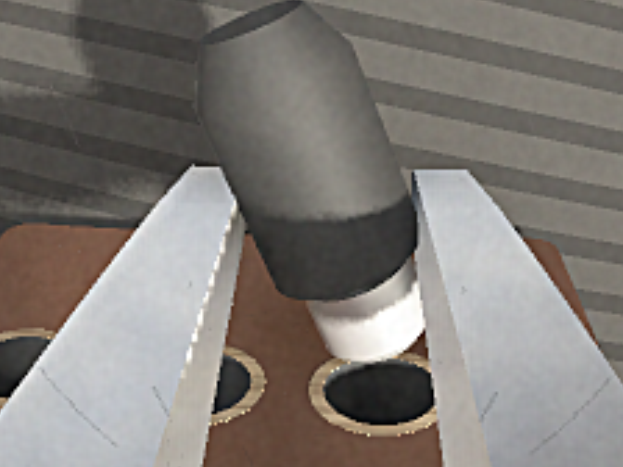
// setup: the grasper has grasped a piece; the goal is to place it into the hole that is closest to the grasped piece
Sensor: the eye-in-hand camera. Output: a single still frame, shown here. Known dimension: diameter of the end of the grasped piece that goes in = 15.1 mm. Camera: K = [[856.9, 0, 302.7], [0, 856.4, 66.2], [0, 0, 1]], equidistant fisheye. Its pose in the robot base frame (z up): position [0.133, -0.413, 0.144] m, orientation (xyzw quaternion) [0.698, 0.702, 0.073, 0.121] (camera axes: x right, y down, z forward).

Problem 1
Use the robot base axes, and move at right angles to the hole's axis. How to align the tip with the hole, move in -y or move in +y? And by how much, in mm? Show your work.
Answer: Move right ≈ 0.1 mm, along [0.00, 1.00, 0.04]
Move away from the camera ≈ -4.7 mm, along [0.00, 0.04, -1.00]
y: 0.1 × 1.0 + -4.7 × 0.04 = -0.1 mm
Final answer: -y, 0.1 mm
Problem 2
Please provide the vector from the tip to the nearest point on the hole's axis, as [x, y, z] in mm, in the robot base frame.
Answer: [0.0, -0.1, 4.7]
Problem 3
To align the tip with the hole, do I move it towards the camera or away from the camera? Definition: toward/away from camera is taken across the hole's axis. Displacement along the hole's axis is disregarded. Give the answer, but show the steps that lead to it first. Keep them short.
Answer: Tip at (383,337), hole at (381,389)
Gap along the axis ≈ 5.3 mm
Pushed straight in, it lands at (381,369)
Its miss has a component of 20.3 px away from the camera
Scale that way ≈ 4.31 px/mm
Offset = 20.3 / 4.31 = 4.7 mm
Final answer: towards
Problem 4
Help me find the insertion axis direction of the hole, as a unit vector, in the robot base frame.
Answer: [1.00, 0.00, 0.00]
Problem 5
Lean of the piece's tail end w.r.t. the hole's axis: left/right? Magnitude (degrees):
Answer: left, 21°
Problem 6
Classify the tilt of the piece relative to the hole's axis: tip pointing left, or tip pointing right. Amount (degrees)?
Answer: right, 21°
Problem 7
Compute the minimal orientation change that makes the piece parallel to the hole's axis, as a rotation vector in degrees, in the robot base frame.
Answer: [0, 0, -21]
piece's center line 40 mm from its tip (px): (270,71)
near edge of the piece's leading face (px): (382,360)
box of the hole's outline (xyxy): [323, 356, 439, 425]
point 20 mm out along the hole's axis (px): (387,260)
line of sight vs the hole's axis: 53°
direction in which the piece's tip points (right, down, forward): [0.37, 0.90, 0.23]
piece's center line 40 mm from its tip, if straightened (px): (393,50)
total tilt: 21°
